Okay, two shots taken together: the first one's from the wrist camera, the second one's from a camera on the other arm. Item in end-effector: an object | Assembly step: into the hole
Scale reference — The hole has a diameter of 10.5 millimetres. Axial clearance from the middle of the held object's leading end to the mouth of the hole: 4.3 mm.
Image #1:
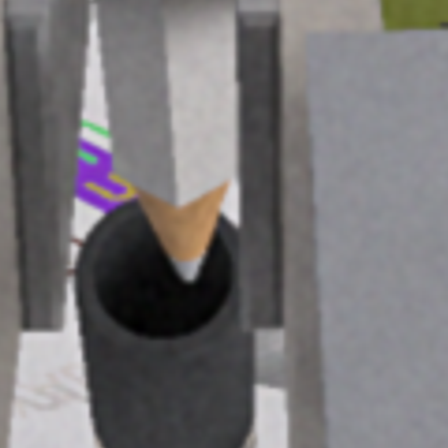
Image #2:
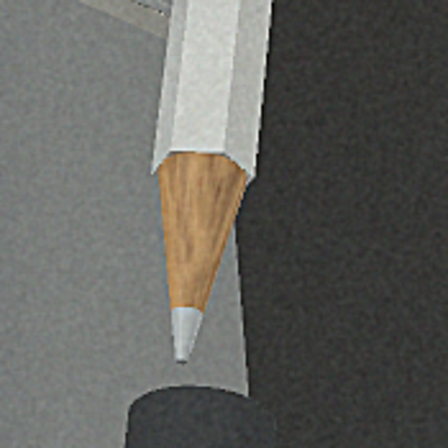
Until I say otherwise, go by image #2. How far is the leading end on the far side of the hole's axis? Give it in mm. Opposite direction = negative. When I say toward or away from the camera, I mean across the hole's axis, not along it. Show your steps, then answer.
Image #2: leading end at (181, 361), hole at (202, 414)
Image #1: leading end at (188, 273), hole at (163, 273)
Let g be the gap along the axis, d the offset away from image #2's camera, and s the offset to the right in image #2
s ≈ -2.4 mm
In image #2 it looks 4.6 mm out along the axis: 0.92 g - 0.39 d = 4.6
In image #1 it looks 1.8 mm across the axis (right is positive): -1.0 d - 0.09 s = 1.8
Solving: g = 4.3 mm, d = -1.6 mm
Answer: -1.6

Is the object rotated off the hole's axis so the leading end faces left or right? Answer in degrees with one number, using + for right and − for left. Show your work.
Leading end at (181, 361)
30 mm back along its center line: (213, 82)
If it were straight, that would be at (209, 81)
The difference has a component of 3.2 px right
At about 10.28 px/mm, that's 3.2 / 10.28 = 0.3 mm
Its tail end leans asin(0.3 / 30) = 1° that way, so its leading end points left
Answer: -1

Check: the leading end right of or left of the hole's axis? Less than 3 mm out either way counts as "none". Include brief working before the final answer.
Leading end at (181, 361), hole at (202, 414)
Gap along the axis ≈ 4.3 mm
Pushed straight in, it lands at (177, 405)
Its miss has a component of 26.3 px left
Scale that way ≈ 10.99 px/mm
Offset = 26.3 / 10.99 = 2.4 mm
Answer: none
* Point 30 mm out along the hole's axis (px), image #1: (148, 68)
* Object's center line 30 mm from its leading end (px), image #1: (172, 58)
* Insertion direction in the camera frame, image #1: [0.02, 0.65, 0.76]
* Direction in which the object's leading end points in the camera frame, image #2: [-0.09, 0.93, -0.34]
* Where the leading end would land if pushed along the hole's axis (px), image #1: (189, 299)
